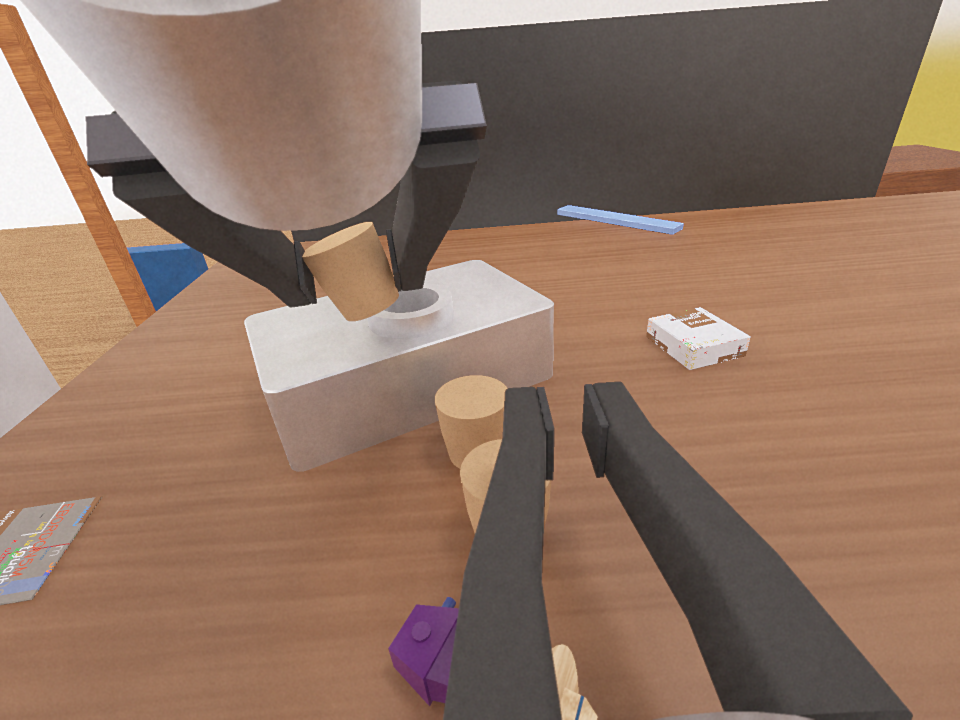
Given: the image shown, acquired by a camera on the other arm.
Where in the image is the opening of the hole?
(408, 299)
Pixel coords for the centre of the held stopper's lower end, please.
(372, 306)
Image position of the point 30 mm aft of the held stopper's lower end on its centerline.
(338, 242)
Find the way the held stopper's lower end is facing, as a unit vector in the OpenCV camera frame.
[0.35, 0.81, 0.47]
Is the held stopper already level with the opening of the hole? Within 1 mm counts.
no
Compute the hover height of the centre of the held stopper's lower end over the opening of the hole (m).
0.0100 m
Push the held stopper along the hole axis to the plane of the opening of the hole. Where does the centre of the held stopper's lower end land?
(376, 326)
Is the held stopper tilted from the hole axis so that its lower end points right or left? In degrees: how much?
right, 16.0°
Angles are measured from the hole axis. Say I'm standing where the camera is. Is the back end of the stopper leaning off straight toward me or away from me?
Away
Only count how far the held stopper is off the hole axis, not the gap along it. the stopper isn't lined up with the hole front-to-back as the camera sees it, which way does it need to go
back, away from the camera
